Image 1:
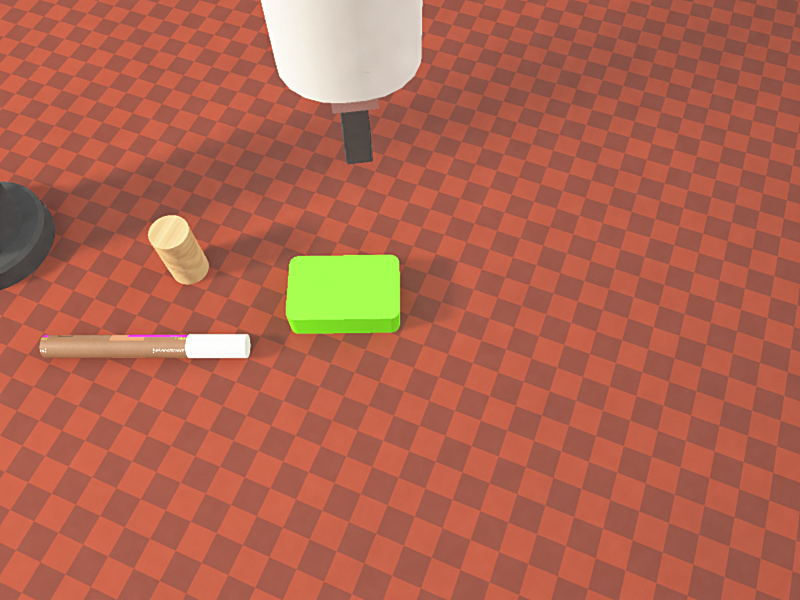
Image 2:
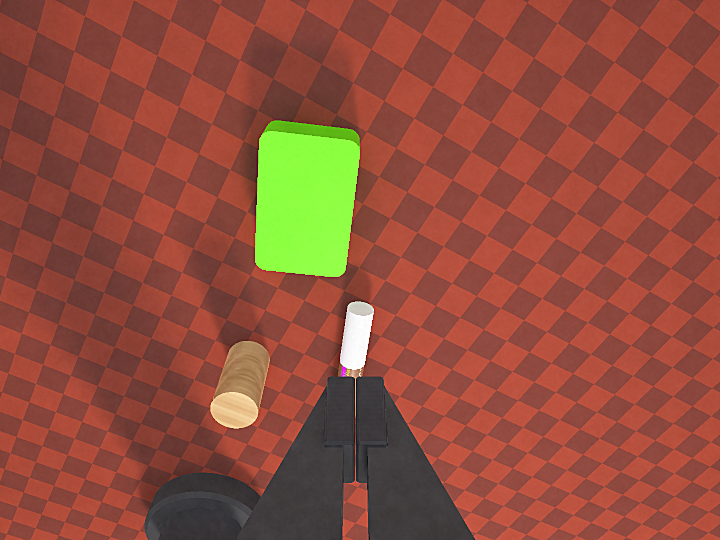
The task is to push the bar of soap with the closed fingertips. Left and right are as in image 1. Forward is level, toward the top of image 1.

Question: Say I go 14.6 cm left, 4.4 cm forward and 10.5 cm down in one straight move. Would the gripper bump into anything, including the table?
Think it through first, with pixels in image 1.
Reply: Path of the gripper's tip: (358, 152) to (138, 209)
Height above the table: 19.2 cm to 8.7 cm
Nothing is in the way.
Answer: No.
